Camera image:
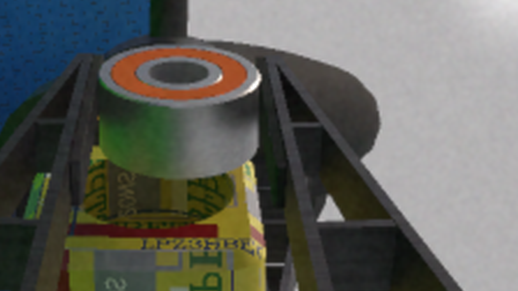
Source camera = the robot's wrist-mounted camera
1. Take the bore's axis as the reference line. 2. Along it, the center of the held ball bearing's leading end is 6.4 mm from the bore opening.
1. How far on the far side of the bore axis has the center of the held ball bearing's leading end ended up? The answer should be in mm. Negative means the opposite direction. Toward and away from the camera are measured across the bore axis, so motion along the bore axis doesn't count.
4.1
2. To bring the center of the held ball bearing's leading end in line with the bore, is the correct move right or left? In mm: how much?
4.3 mm left
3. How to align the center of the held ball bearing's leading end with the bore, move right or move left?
Left
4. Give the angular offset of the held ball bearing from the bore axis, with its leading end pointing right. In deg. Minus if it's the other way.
-1
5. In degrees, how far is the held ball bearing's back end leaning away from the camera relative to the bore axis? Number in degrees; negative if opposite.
0
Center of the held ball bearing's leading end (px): (178,142)
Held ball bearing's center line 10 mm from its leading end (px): (178,86)
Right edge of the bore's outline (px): (234,186)
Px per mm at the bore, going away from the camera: 2.9
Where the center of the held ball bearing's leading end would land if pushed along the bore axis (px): (178,176)
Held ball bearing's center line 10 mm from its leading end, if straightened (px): (178,86)
